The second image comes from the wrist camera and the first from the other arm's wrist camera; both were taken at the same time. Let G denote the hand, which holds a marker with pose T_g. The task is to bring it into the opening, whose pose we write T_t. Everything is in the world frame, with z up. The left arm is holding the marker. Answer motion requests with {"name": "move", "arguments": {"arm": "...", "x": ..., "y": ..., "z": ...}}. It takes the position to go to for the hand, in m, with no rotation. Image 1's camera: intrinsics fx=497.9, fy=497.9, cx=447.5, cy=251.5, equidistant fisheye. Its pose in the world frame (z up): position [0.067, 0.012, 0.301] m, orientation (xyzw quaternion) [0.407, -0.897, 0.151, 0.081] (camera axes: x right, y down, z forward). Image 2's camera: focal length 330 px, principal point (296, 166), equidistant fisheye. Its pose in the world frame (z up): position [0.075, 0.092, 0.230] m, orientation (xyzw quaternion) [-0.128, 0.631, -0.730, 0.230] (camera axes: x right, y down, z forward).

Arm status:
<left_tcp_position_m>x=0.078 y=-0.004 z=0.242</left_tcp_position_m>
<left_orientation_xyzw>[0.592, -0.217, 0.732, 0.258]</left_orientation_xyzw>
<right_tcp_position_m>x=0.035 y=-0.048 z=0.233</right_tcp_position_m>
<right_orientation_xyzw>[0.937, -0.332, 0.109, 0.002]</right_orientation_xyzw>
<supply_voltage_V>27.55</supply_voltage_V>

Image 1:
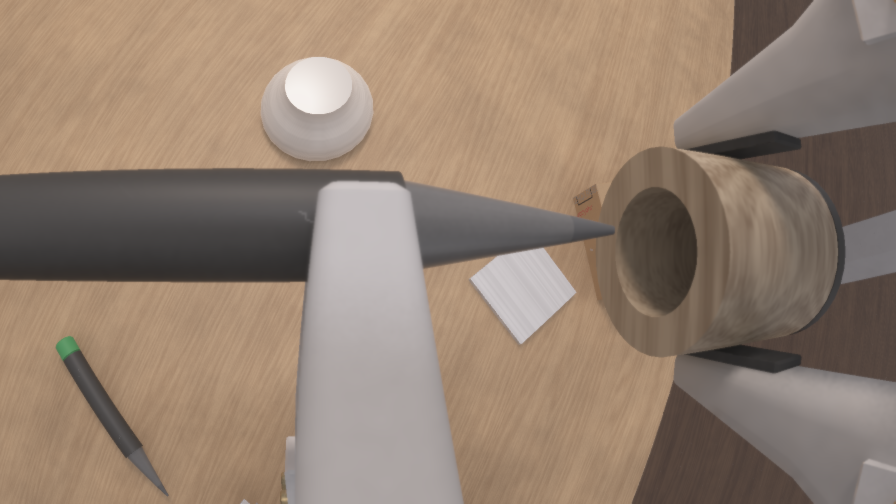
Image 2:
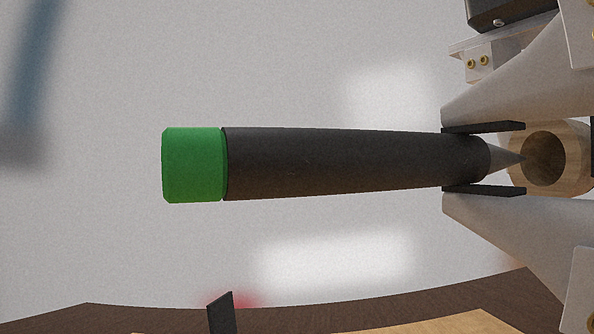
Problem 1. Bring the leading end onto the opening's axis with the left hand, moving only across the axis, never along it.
{"name": "move", "arguments": {"arm": "left", "x": 0.076, "y": -0.002, "z": 0.241}}

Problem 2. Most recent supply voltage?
27.55 V
